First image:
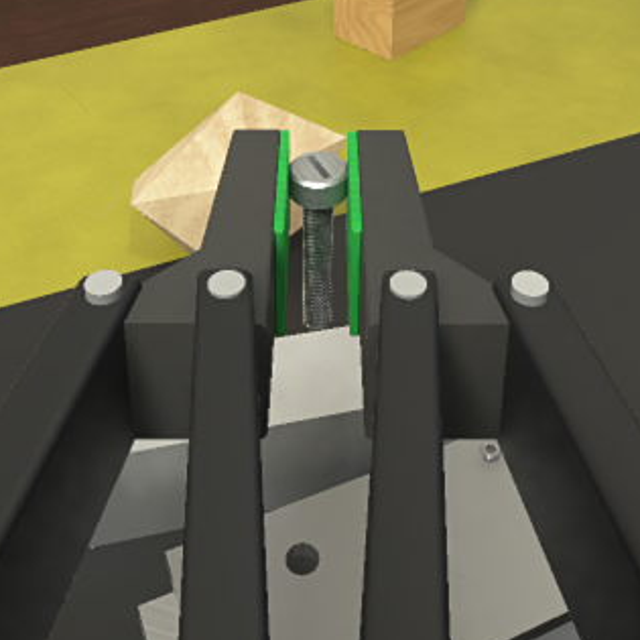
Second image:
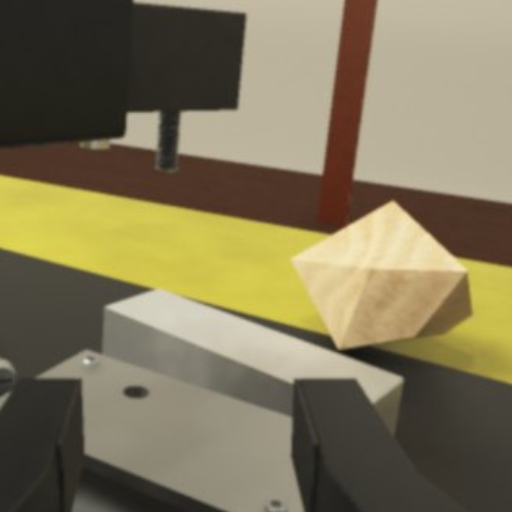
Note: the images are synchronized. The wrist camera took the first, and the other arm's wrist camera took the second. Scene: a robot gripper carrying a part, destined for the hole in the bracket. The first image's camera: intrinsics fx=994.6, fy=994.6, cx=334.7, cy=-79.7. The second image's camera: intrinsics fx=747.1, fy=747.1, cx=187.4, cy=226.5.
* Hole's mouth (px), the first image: x=302, y=558
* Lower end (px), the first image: x=317, y=320
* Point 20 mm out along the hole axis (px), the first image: x=302, y=477
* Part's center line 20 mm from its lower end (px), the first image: x=318, y=220
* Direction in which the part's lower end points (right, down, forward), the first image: [-0.01, 0.94, 0.35]
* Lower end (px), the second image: x=166, y=169
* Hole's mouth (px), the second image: x=136, y=392
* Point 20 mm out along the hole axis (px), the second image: x=141, y=311
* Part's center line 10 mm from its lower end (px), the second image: x=169, y=121
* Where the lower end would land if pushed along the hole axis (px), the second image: x=150, y=393
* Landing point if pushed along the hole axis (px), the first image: x=315, y=546

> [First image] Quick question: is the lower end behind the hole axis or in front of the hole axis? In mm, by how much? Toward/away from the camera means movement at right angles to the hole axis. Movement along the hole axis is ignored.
2 mm behind

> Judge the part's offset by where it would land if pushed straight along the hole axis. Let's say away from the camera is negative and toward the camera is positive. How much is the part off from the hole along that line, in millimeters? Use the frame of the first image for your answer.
-2 mm
